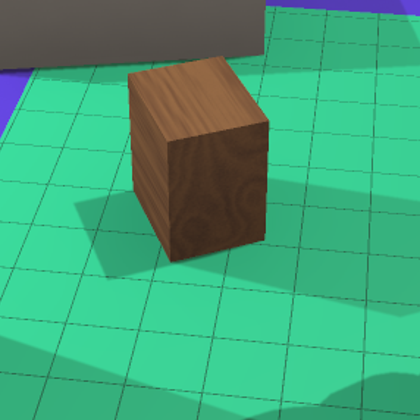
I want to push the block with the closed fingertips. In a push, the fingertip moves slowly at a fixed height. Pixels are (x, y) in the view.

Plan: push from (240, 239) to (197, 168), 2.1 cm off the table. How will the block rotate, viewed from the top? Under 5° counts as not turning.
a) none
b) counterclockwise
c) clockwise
a
